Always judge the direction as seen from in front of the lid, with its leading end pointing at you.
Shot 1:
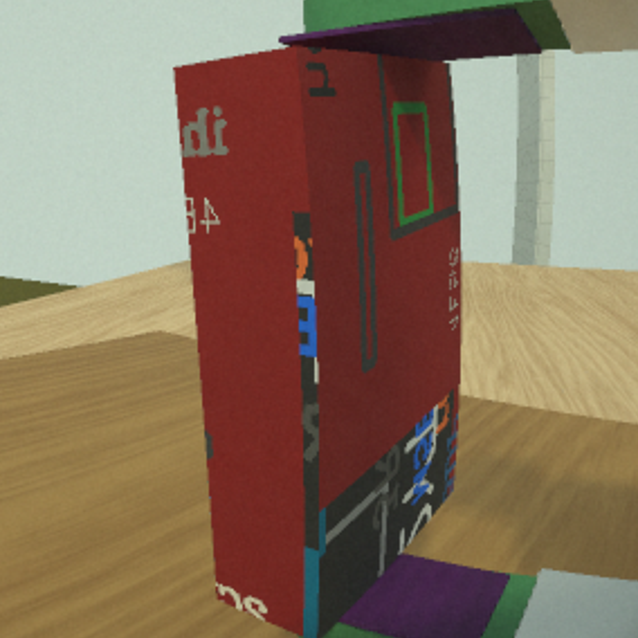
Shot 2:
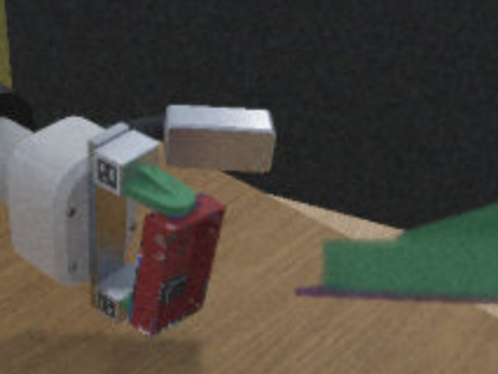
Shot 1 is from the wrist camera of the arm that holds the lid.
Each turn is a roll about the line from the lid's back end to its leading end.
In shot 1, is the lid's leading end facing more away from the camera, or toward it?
Away

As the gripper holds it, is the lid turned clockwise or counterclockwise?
Clockwise
